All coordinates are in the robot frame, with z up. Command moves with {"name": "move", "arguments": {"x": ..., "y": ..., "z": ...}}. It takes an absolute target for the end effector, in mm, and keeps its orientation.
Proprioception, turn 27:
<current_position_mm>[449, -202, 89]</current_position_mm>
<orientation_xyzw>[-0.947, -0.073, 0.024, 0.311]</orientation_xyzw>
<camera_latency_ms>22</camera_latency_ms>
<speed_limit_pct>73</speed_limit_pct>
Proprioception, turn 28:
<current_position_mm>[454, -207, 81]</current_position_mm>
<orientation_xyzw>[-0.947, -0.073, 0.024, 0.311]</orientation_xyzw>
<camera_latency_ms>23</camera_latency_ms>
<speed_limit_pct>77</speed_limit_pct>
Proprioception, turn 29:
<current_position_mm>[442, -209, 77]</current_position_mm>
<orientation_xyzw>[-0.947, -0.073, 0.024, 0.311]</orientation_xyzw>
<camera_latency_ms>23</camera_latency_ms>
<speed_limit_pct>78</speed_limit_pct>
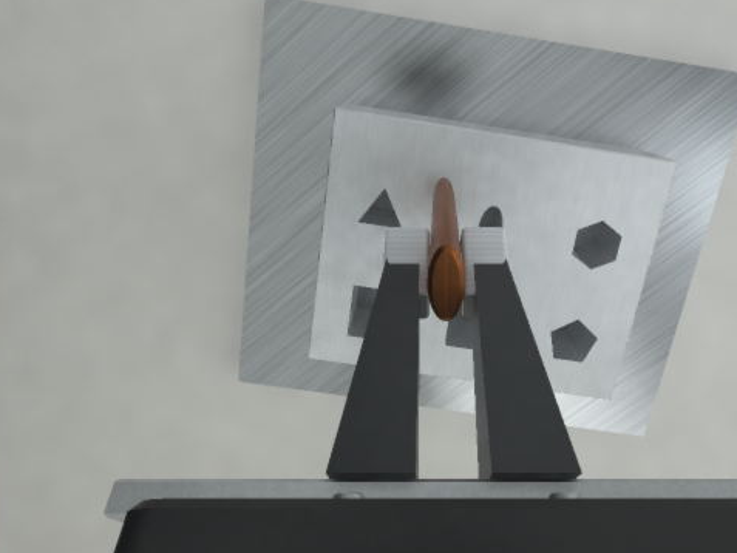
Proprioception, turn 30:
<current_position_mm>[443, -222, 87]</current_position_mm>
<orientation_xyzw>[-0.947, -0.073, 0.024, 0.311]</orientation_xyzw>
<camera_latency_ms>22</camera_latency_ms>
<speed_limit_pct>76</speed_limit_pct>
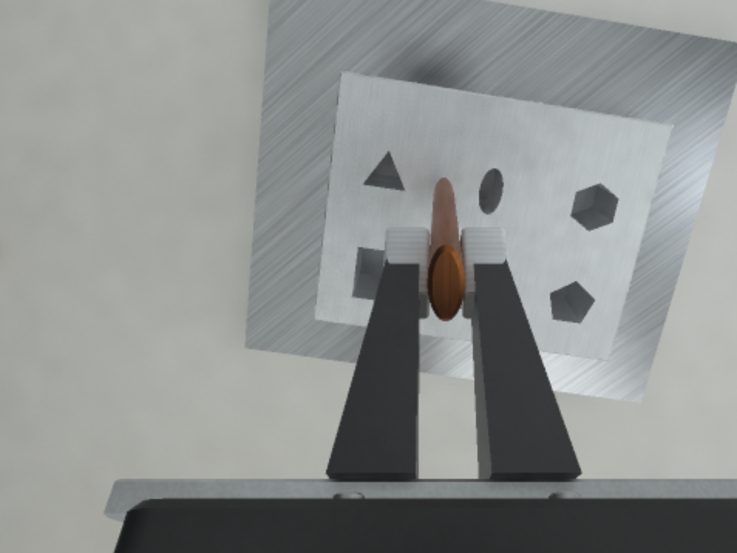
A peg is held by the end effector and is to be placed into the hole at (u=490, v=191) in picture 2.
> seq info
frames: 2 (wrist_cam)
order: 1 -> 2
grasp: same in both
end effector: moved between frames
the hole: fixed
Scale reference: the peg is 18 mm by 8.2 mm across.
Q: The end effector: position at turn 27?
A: [449, -202, 89]

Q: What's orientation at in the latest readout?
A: [-0.947, -0.073, 0.024, 0.311]

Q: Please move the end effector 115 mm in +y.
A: {"name": "move", "arguments": {"x": 443, "y": -107, "z": 87}}
